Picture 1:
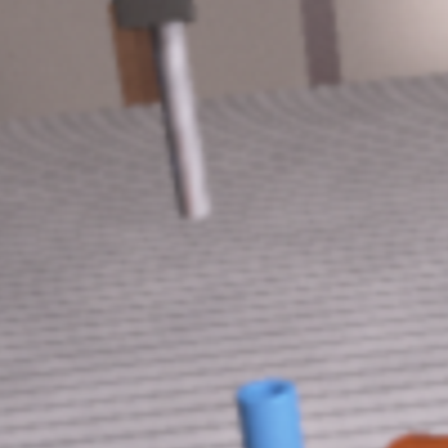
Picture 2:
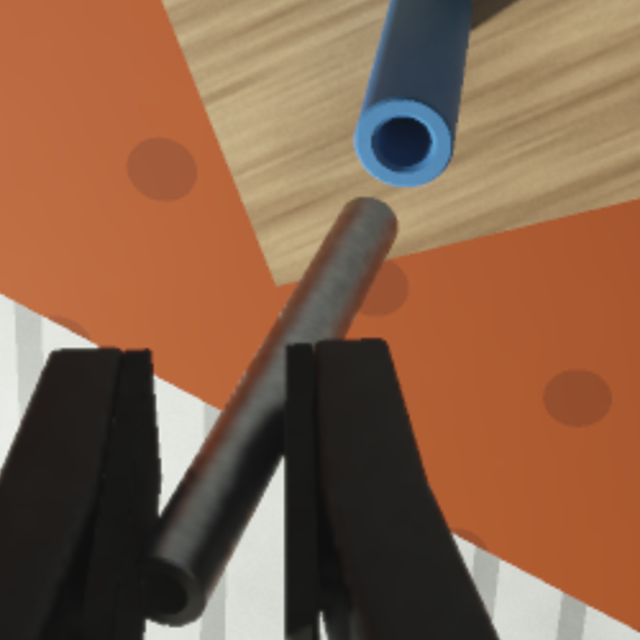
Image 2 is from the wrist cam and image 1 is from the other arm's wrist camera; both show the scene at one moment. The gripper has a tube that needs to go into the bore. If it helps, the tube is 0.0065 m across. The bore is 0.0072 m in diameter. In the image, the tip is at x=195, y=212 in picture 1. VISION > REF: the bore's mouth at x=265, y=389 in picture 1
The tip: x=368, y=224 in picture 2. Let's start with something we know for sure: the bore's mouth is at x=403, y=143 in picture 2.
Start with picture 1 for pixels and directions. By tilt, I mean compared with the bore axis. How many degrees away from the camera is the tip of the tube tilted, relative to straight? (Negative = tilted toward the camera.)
8.5°

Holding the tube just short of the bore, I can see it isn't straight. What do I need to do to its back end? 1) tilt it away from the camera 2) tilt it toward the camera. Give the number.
1

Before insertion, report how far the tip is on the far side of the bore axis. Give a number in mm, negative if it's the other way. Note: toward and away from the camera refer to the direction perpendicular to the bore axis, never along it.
-0.2

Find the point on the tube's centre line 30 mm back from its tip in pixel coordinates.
x=172, y=65

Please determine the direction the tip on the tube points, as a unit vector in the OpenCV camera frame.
[0.09, 0.84, 0.53]

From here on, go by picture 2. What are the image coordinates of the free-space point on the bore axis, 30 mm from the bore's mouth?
x=381, y=255

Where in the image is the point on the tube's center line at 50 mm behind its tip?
x=211, y=506

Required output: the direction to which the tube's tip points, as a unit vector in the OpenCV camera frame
[0.24, -0.42, 0.88]

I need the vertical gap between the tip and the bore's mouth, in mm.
39.9 mm

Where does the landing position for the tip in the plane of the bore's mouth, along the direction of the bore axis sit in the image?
x=401, y=77

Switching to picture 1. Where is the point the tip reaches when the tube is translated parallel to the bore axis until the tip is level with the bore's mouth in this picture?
x=222, y=396

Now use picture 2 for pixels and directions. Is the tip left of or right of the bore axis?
Left

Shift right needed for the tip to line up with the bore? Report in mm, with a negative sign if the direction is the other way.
2.1
